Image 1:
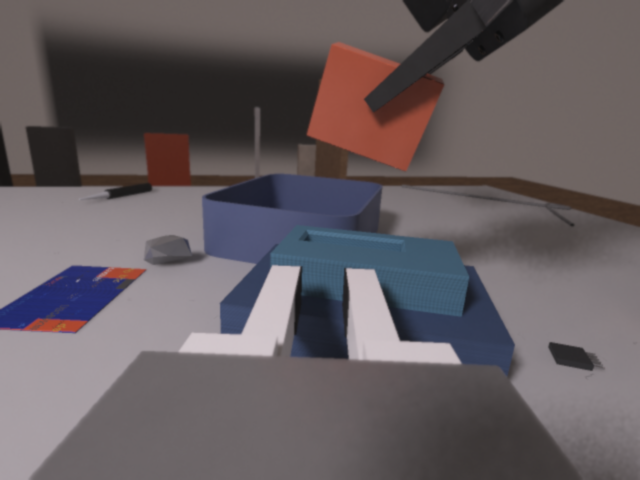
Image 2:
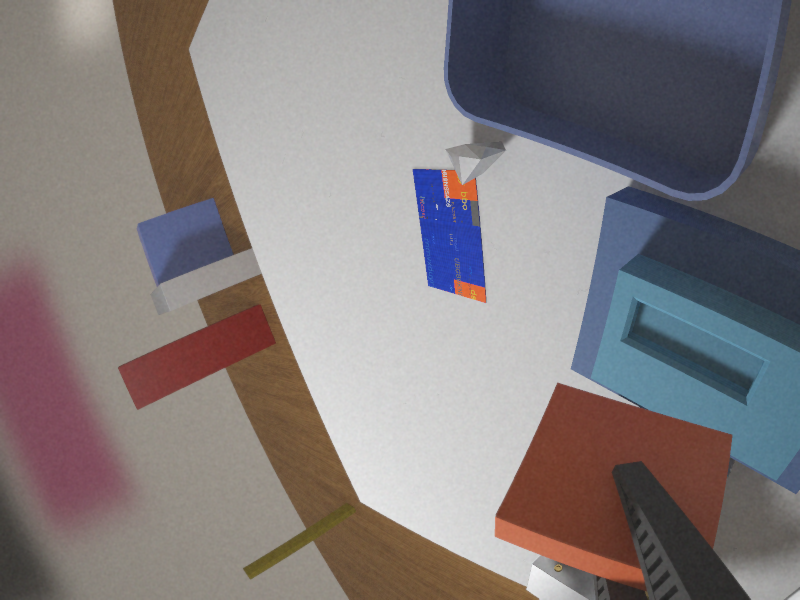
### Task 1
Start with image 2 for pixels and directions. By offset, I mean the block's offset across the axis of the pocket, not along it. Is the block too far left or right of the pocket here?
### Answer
left

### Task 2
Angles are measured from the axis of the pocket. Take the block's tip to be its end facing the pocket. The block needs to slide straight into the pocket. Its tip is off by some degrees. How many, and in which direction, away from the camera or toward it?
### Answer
10 degrees, toward the camera.

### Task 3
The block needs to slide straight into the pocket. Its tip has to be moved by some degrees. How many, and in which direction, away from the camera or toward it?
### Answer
10 degrees, away from the camera.

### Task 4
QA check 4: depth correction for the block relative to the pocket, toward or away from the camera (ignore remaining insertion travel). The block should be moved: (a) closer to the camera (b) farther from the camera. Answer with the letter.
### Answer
b

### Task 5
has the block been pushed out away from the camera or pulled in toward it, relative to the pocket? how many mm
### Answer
pulled in toward the camera, 1 mm

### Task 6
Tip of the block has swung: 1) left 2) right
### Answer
1

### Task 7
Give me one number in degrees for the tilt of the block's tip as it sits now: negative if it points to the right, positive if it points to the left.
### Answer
+17°

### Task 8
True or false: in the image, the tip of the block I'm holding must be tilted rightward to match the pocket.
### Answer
True
